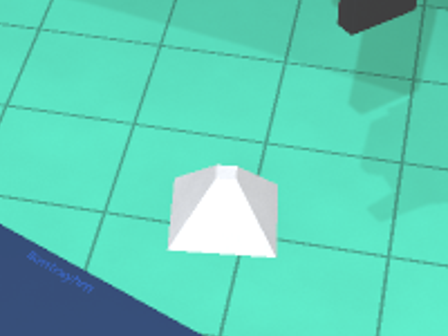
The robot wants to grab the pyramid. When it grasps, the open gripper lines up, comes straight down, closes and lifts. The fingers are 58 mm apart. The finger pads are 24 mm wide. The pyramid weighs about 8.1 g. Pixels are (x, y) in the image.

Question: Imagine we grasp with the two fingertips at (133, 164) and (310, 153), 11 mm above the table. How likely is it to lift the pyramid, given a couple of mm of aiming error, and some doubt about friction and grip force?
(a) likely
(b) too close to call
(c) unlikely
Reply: c
